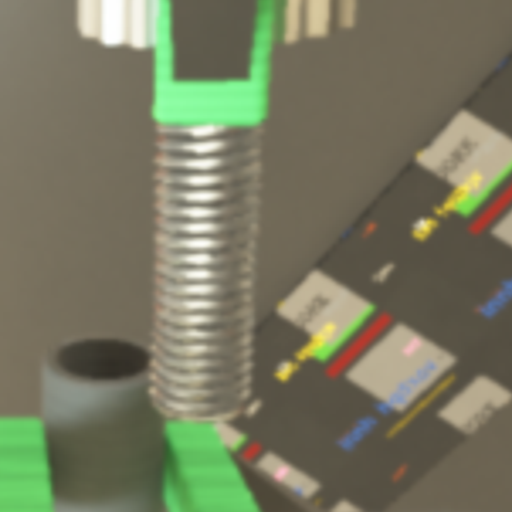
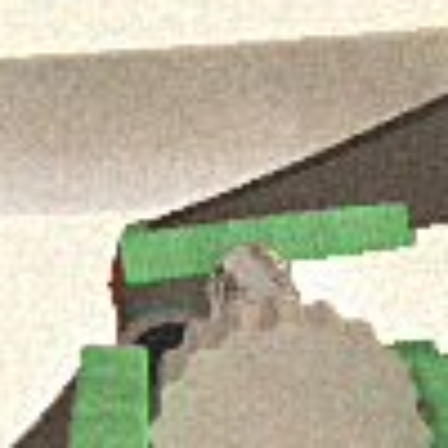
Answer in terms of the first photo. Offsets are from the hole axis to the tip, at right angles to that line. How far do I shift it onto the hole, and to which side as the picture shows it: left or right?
10.0 mm to the left
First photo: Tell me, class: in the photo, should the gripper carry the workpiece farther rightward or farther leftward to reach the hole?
It should carry it farther leftward.
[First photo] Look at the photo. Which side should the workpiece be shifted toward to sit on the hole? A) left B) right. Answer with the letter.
A
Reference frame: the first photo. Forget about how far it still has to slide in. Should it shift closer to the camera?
No
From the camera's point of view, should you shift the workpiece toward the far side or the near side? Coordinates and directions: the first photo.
The far side
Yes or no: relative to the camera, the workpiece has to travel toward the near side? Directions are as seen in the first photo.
No
